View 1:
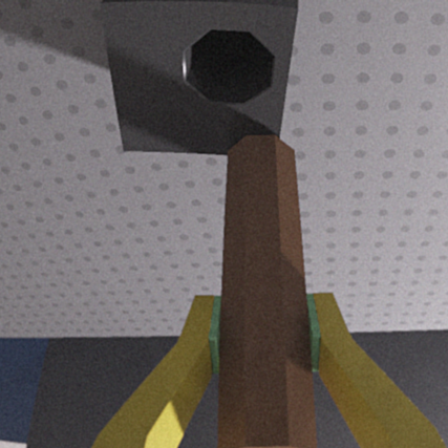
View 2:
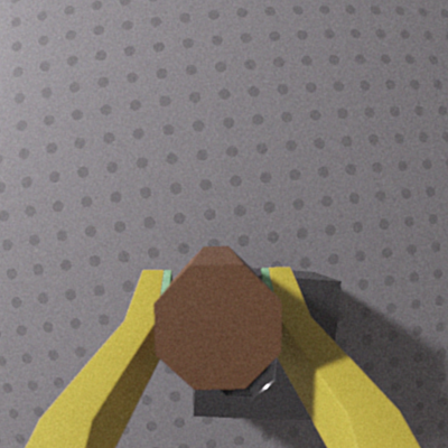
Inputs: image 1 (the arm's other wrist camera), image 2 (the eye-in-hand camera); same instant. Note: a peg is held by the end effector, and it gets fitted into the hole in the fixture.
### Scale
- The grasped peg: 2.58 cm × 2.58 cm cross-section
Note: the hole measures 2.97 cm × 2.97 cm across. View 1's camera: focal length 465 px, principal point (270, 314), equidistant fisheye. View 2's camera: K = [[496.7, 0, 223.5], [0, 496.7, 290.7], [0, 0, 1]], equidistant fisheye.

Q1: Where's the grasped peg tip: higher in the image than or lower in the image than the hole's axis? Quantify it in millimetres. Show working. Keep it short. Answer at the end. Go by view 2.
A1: Tip at (216, 276), hole at (242, 365)
Gap along the axis ≈ 2.7 mm
Pushed straight in, it lands at (216, 275)
Its miss has a component of 90.6 px up in the image
Scale that way ≈ 2.24 px/mm
Offset = 90.6 / 2.24 = 40.4 mm
Answer: 40.4 mm higher
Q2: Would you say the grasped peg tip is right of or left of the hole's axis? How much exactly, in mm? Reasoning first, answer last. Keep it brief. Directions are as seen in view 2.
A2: Tip at (216, 276), hole at (242, 365)
Gap along the axis ≈ 2.7 mm
Pushed straight in, it lands at (216, 275)
Its miss has a component of 26.1 px left
Scale that way ≈ 2.27 px/mm
Offset = 26.1 / 2.27 = 11.5 mm
Answer: 11.5 mm left
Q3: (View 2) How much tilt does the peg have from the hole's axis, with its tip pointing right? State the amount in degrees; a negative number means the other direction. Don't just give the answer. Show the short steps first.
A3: Tip at (216, 276)
50 mm back along its center line: (217, 290)
If it were straight, that would be at (225, 290)
The difference has a component of 8.2 px left
At about 3.05 px/mm, that's 8.2 / 3.05 = 2.7 mm
Its back end leans asin(2.7 / 50) = 3° that way, so its tip points right
Answer: 3
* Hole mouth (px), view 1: (228, 68)
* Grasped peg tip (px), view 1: (261, 160)
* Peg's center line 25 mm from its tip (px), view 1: (262, 206)
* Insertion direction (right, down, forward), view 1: [0.03, -0.87, 0.49]
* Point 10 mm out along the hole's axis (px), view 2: (244, 372)
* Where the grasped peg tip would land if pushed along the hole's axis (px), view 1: (261, 155)
